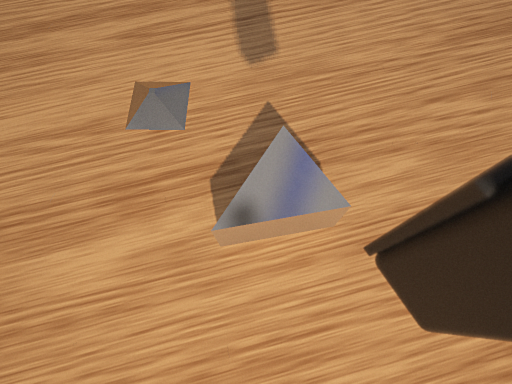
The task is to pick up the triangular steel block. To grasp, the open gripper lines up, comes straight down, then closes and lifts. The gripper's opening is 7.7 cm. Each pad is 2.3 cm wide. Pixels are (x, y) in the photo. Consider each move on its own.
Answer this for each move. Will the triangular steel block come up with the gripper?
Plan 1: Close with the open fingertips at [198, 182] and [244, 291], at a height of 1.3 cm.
No.
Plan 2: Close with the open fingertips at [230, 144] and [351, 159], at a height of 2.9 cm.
No.
